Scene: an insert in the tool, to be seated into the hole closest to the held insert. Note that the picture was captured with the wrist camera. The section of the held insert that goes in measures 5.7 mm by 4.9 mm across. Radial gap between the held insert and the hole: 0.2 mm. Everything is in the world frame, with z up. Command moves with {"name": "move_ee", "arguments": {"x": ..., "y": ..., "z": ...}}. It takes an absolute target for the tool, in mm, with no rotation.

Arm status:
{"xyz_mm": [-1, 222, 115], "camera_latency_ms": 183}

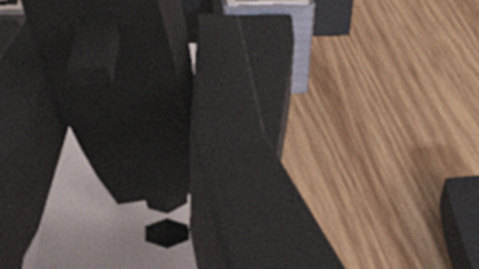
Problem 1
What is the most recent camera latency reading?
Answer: 183 ms

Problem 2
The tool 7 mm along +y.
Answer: {"name": "move_ee", "arguments": {"x": -1, "y": 229, "z": 115}}
